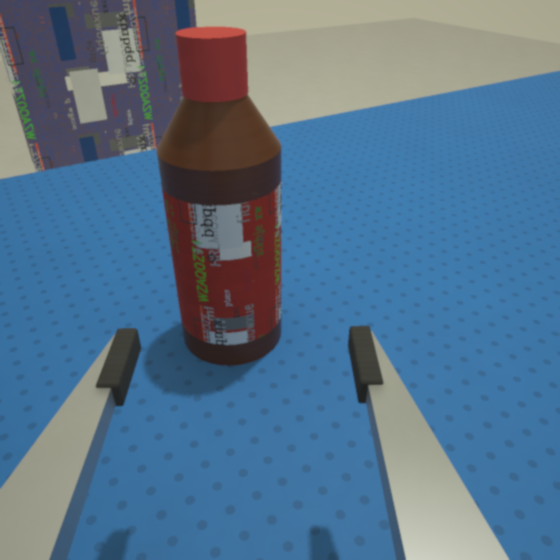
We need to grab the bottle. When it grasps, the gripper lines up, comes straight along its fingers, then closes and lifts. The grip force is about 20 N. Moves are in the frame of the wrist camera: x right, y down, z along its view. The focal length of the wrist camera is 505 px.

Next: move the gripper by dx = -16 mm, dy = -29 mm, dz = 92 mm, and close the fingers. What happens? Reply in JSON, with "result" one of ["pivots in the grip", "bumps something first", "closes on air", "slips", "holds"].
{"result": "holds"}

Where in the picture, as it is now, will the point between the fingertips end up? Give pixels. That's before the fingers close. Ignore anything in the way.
(225, 259)

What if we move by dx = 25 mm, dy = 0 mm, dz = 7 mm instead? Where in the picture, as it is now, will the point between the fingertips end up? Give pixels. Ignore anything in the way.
(321, 335)

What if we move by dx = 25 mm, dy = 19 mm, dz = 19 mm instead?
(318, 384)

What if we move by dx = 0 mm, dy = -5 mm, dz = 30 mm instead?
(249, 315)

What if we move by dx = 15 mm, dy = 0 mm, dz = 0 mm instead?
(291, 336)

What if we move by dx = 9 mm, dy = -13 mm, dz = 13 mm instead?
(272, 293)

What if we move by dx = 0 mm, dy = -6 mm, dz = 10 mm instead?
(246, 317)

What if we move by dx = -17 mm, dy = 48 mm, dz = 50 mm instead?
(212, 437)

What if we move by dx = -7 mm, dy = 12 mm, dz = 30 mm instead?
(232, 360)
